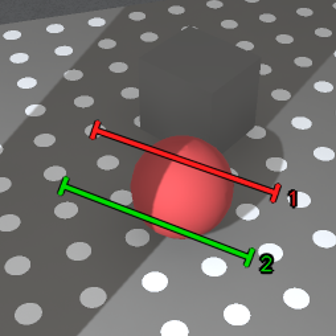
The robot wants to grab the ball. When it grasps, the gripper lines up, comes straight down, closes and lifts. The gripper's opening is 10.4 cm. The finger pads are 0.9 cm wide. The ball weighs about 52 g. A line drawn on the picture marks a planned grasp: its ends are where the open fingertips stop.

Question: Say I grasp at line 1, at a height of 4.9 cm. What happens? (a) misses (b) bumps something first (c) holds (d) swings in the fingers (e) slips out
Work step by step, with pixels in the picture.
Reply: Open fingertips: (95, 129) and (275, 193)
Way in: clear.
The fingers overlap it by 0.6 cm from their tips.
They meet a corner or a slope.
That's too steep for friction to hold.
Answer: e
